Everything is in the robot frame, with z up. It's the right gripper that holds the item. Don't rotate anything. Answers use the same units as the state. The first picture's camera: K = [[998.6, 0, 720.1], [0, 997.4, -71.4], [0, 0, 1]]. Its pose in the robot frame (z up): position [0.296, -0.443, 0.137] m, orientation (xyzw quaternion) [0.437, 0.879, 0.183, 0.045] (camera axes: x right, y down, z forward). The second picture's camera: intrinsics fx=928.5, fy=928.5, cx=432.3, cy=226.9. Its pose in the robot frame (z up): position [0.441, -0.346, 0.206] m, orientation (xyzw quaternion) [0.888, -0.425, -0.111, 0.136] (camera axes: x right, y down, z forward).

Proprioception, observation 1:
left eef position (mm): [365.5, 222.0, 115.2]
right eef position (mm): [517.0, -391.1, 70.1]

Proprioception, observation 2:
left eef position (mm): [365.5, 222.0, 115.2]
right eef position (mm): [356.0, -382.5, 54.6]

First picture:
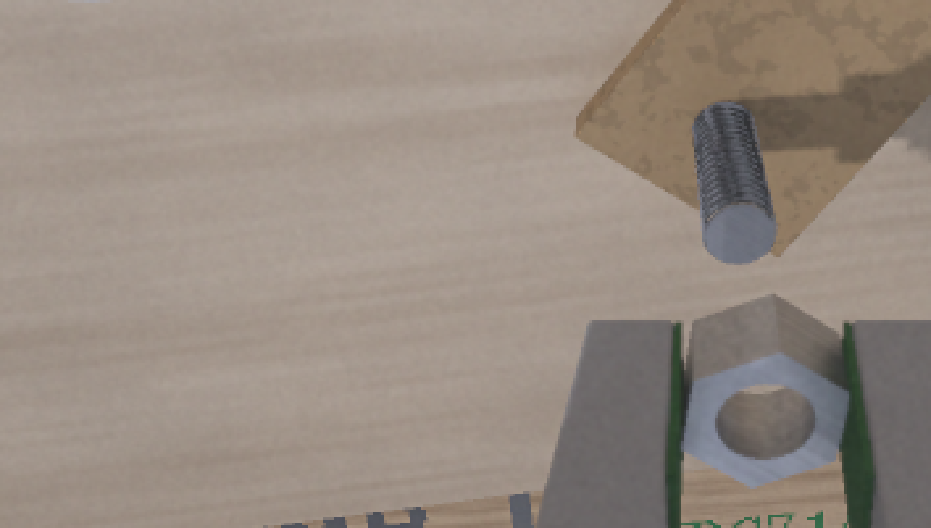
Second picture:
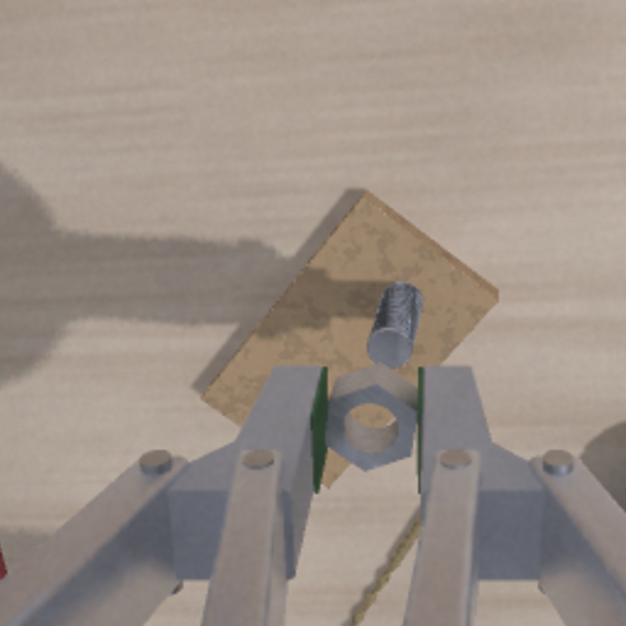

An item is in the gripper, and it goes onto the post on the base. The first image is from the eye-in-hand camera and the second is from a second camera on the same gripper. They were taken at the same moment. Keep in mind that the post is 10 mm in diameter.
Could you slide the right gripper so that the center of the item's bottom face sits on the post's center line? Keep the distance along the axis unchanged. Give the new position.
[356.5, -382.1, 54.6]

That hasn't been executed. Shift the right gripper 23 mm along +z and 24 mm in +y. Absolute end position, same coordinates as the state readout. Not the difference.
[356.0, -358.5, 77.6]
